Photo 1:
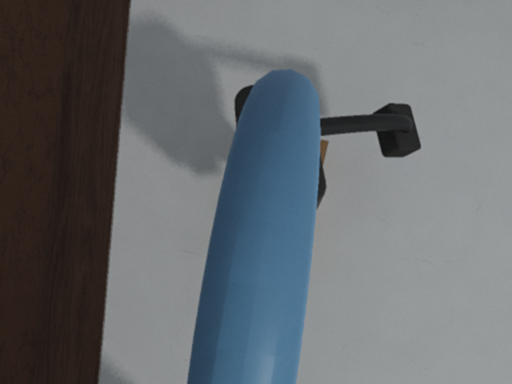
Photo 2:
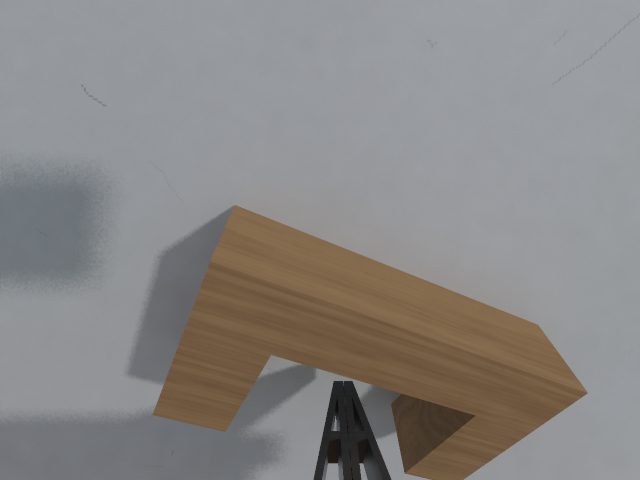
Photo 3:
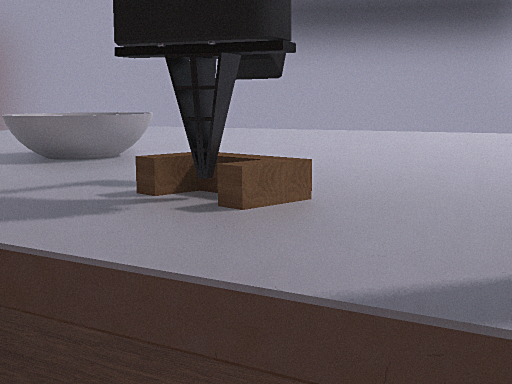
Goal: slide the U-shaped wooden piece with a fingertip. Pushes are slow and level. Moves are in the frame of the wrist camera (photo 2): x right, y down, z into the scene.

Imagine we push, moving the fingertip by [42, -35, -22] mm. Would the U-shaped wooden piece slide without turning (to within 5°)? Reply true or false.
false

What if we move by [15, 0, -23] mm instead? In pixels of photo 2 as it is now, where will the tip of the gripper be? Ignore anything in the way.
[406, 427]

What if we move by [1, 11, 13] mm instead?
[343, 405]
